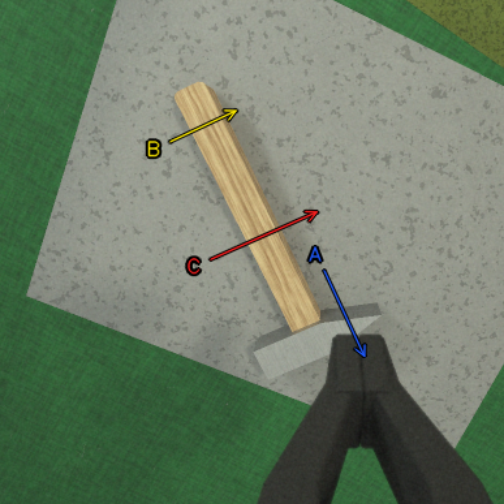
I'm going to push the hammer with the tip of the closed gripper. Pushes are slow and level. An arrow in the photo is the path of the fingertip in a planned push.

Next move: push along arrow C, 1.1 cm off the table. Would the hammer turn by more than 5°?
Yes
